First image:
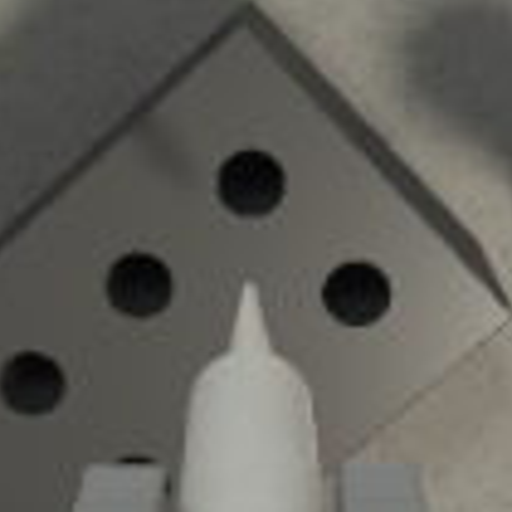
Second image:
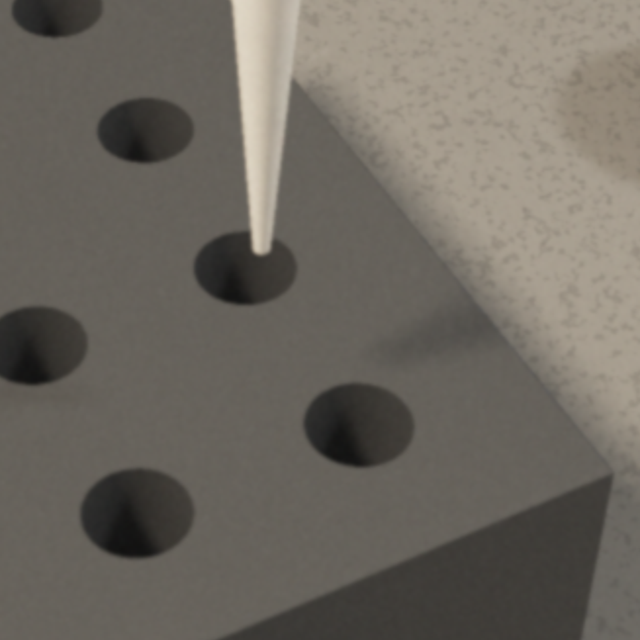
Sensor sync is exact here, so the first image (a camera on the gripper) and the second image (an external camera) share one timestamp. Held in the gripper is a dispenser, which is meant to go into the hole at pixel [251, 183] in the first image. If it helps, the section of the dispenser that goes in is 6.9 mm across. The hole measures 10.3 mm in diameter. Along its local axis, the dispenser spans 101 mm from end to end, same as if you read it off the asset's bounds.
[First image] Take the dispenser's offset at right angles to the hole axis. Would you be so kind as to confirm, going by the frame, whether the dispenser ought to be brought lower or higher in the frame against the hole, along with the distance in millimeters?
Higher, 9.5 mm
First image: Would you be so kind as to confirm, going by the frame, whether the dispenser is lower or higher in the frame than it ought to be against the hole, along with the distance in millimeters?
Lower, 9.5 mm
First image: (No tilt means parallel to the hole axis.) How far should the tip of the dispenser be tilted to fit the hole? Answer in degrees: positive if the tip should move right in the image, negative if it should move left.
+2°
